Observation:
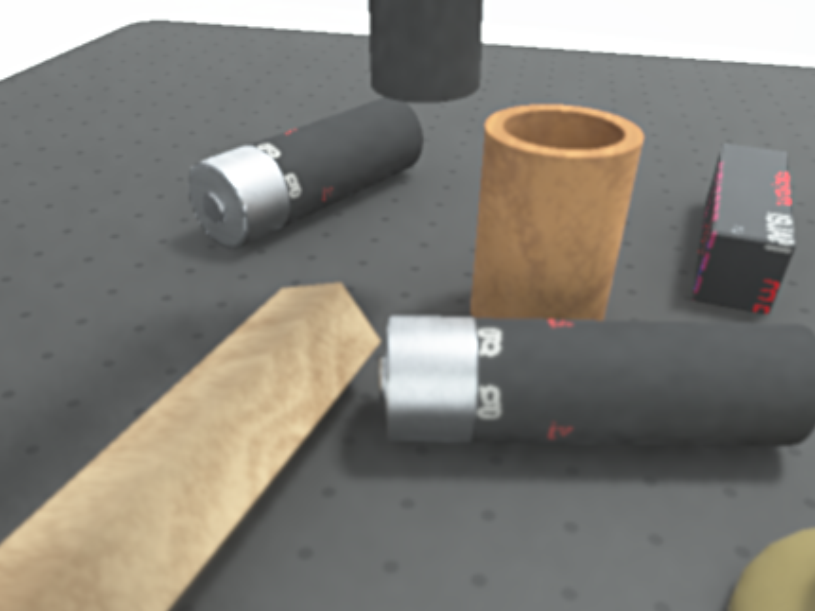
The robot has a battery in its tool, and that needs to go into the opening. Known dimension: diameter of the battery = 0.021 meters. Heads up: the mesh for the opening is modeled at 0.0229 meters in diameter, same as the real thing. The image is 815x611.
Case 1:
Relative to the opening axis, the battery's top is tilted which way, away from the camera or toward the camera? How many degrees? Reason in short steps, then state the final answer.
If it were straight, the battery would be seen about 75° from end-on
It's seen about 73° from end-on
Its top leans 75 - 73 = 2° toward the camera, so its lower end points away from the camera
Final answer: Toward, 2°

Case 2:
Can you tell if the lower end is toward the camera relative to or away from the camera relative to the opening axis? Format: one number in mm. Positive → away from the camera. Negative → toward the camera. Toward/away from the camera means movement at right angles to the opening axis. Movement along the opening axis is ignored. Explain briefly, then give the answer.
Lower end at x=425, y=86, opening at x=563, y=128
Gap along the axis ≈ 4.4 mm
Pushed straight in, it lands at x=424, y=110
Its miss has a component of 10.1 px away from the camera
Scale that way ≈ 1.65 px/mm
Offset = 10.1 / 1.65 = 6.1 mm
Final answer: 6.1
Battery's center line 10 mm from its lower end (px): x=425, y=27
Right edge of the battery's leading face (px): x=480, y=87
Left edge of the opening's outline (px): x=502, y=125
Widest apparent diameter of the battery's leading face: 109 px
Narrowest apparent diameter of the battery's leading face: 35 px
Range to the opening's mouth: 14.9 cm
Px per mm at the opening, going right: 5.4
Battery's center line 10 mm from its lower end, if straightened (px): x=427, y=27
